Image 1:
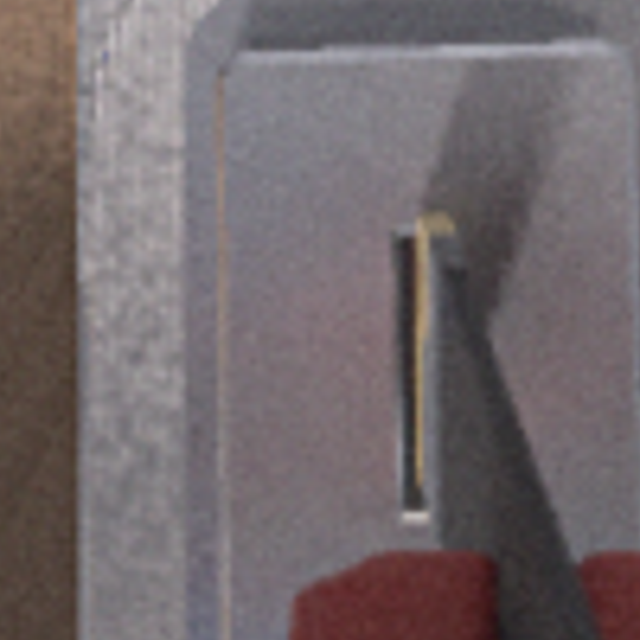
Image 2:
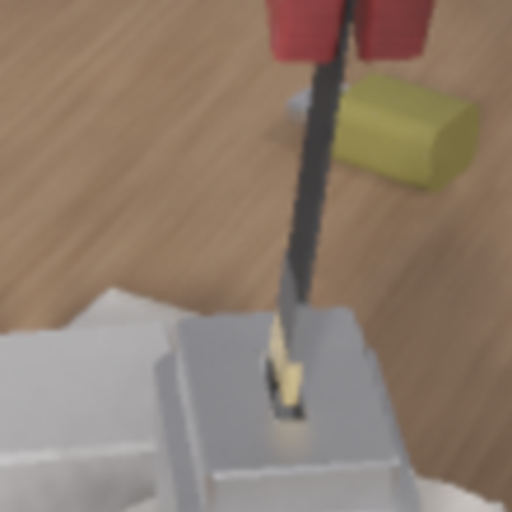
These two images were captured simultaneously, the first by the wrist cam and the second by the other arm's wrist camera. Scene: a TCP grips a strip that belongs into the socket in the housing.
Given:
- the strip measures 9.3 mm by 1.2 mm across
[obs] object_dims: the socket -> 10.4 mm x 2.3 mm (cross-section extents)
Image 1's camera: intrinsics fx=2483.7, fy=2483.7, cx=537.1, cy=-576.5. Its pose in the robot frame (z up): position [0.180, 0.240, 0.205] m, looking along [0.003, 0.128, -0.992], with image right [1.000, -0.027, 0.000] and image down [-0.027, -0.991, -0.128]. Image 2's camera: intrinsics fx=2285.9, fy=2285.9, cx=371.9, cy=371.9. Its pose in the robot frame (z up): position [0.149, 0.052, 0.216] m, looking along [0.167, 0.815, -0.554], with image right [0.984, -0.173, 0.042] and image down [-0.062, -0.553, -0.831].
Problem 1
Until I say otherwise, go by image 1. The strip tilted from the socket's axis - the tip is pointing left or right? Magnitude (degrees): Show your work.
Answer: Tip at (432, 336)
30 mm back along its center line: (504, 594)
If it were straight, that would be at (385, 598)
The difference has a component of 118.5 px right
At about 36.9 px/mm, that's 118.5 / 36.9 = 3.2 mm
Its back end leans asin(3.2 / 30) = 6° that way, so its tip points left
Answer: left, 6°
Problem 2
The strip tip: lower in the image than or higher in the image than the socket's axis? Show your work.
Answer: Tip at (432, 336), socket at (430, 373)
Gap along the axis ≈ 0.2 mm
Pushed straight in, it lands at (432, 335)
Its miss has a component of 38.5 px up in the image
Scale that way ≈ 26.6 px/mm
Offset = 38.5 / 26.6 = 1.4 mm
Answer: higher
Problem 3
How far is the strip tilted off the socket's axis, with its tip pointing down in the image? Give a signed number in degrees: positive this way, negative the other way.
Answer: 0
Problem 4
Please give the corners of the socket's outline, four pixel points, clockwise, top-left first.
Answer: (399, 236), (456, 235), (462, 512), (404, 514)
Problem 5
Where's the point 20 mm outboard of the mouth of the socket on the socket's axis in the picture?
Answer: (403, 535)
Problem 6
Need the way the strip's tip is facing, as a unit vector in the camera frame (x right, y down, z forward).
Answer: [-0.11, 0.13, 0.99]
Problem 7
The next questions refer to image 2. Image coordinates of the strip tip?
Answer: (282, 374)
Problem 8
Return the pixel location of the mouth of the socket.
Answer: (283, 385)
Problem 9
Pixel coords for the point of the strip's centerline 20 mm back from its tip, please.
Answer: (313, 174)
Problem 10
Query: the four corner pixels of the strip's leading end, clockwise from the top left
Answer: (270, 344), (283, 345), (295, 404), (282, 403)
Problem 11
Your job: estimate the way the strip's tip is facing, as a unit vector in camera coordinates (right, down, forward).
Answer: [-0.15, 0.83, 0.53]
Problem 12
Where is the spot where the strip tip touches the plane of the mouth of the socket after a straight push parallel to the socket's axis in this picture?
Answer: (282, 376)
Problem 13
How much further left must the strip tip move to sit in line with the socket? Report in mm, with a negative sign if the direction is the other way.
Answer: -0.1
